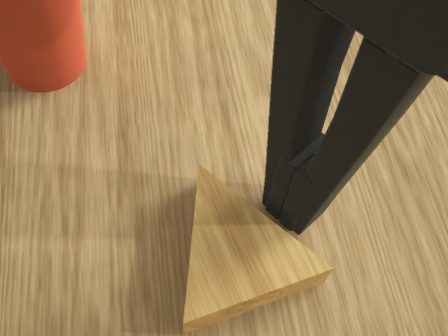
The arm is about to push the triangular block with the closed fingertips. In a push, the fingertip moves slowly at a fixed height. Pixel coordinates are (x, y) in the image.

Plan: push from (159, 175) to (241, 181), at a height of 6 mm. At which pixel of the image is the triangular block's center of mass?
(236, 255)

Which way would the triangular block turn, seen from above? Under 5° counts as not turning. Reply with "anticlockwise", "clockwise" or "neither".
clockwise
